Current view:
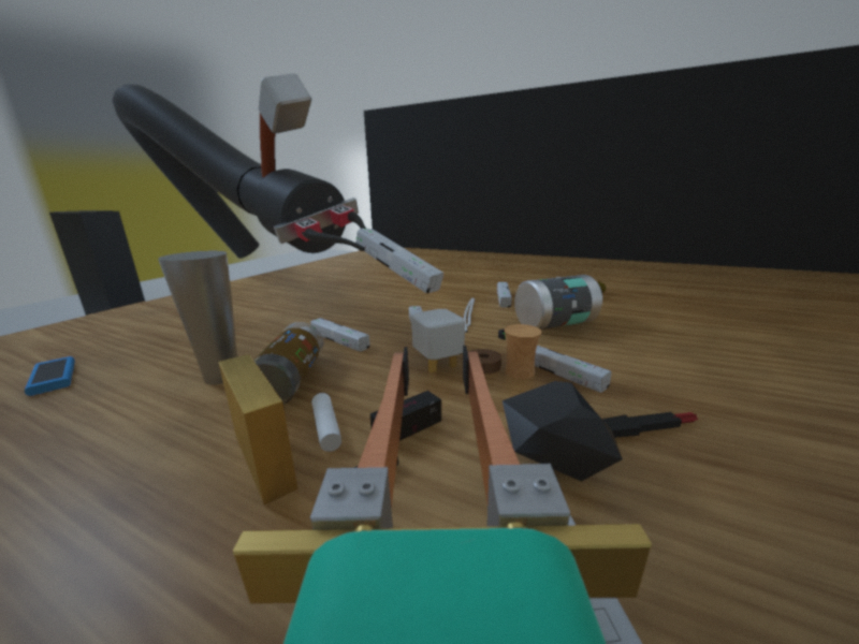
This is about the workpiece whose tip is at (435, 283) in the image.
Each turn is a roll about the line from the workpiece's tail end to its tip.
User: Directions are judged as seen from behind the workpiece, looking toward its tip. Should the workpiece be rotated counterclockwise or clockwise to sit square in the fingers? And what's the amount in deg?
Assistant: 16° clockwise

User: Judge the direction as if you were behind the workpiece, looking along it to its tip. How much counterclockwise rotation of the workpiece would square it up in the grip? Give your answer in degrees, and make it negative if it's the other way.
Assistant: -16
